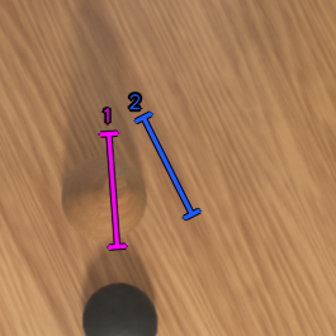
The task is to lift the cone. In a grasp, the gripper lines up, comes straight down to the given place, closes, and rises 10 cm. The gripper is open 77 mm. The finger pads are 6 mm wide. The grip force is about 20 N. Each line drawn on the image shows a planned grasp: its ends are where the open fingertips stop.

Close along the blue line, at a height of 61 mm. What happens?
The fingers miss it, and close on air.
